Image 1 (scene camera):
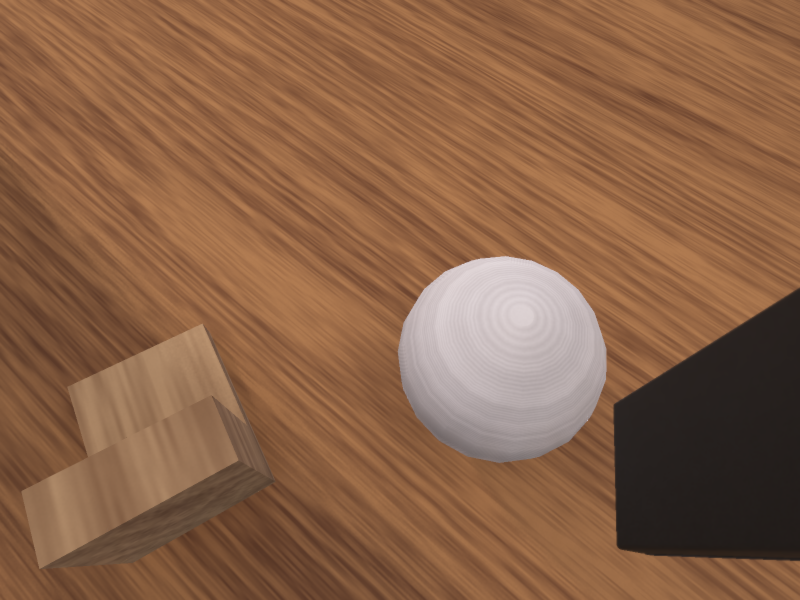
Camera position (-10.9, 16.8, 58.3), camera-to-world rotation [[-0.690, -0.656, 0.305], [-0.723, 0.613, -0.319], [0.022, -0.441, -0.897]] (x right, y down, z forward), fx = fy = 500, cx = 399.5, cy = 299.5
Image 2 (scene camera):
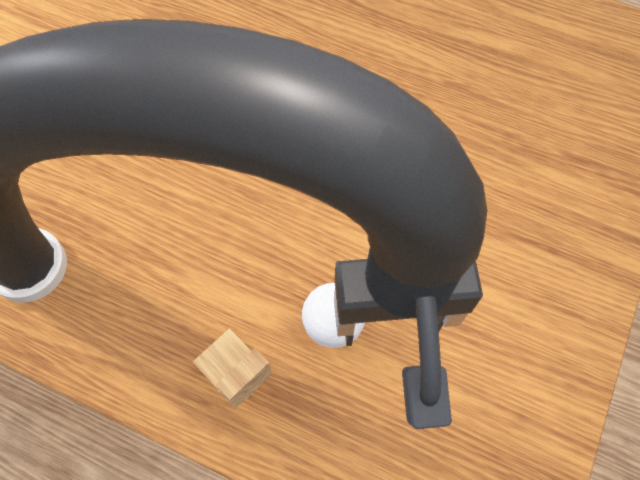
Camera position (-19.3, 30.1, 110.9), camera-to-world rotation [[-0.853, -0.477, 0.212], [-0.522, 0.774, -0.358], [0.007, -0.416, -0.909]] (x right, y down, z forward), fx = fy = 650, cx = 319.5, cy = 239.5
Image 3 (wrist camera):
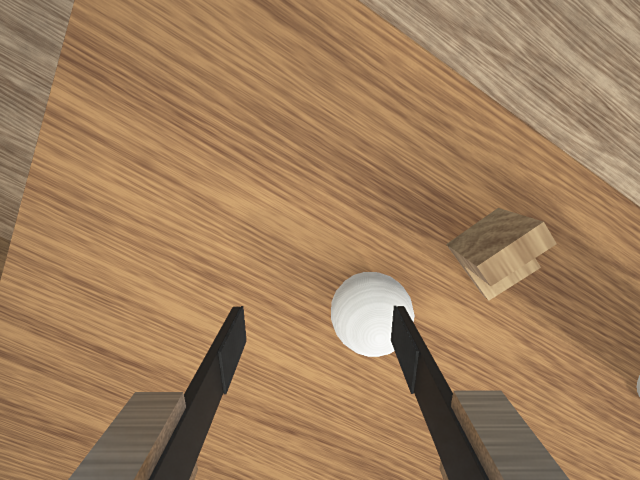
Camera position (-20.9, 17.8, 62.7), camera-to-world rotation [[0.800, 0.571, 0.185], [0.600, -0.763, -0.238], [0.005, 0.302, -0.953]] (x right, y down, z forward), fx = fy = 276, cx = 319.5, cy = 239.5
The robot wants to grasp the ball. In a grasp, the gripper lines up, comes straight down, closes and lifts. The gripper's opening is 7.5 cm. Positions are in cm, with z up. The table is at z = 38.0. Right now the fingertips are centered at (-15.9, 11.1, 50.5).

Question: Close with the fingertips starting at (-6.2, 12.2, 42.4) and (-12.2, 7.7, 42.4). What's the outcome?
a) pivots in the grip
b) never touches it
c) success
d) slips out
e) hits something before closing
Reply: c
